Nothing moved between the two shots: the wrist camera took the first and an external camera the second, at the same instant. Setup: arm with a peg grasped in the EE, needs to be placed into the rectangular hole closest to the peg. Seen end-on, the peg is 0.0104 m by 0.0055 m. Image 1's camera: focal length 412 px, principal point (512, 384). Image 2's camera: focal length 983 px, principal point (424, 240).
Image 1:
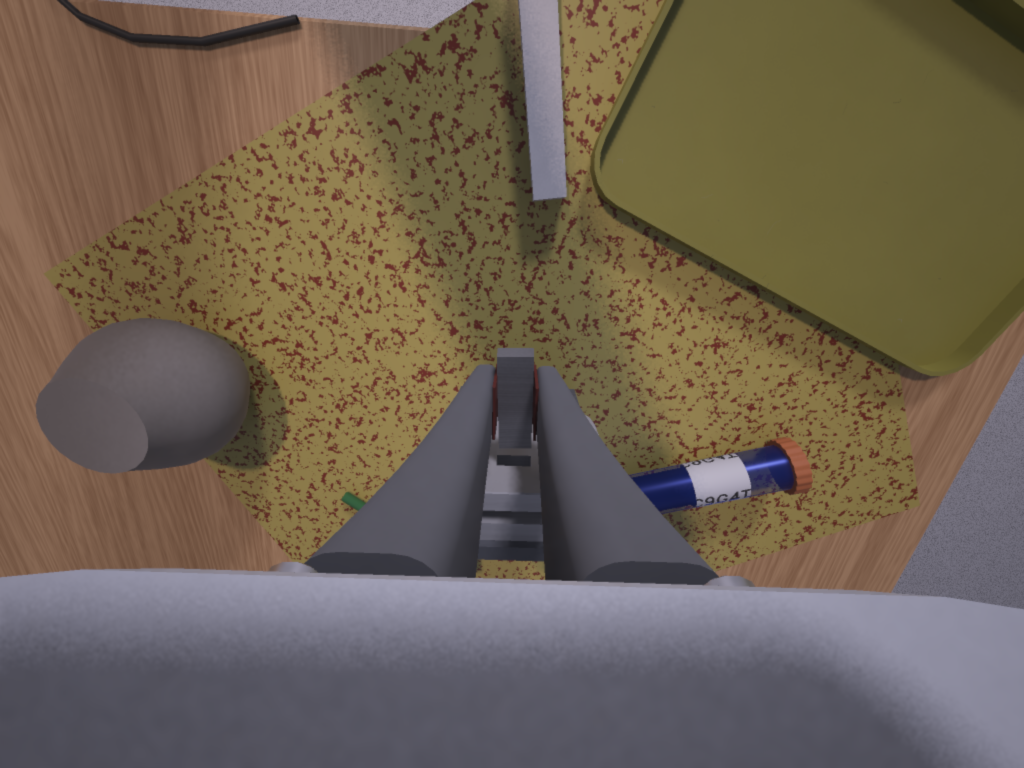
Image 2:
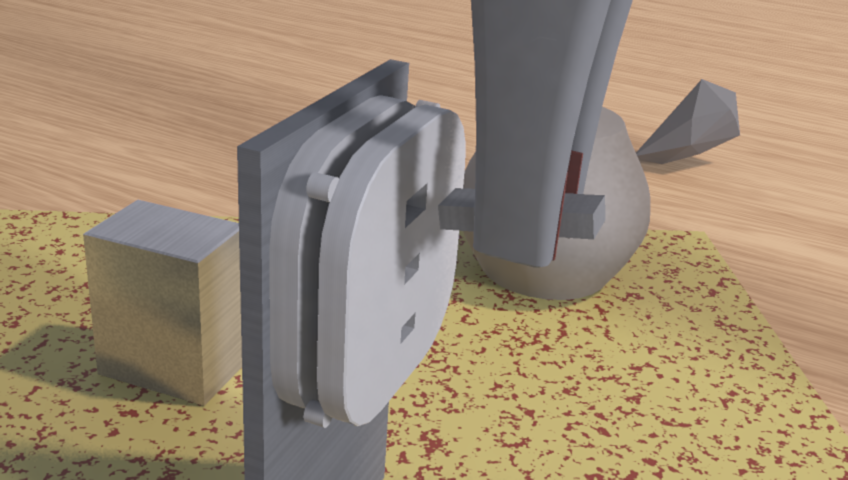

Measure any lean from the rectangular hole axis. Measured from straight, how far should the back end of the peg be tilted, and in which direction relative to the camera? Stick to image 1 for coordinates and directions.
10°, away from the camera

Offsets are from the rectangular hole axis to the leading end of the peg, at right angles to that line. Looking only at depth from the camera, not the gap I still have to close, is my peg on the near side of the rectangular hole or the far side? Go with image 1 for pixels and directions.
It's on the near side.

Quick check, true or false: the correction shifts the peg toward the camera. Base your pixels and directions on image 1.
False
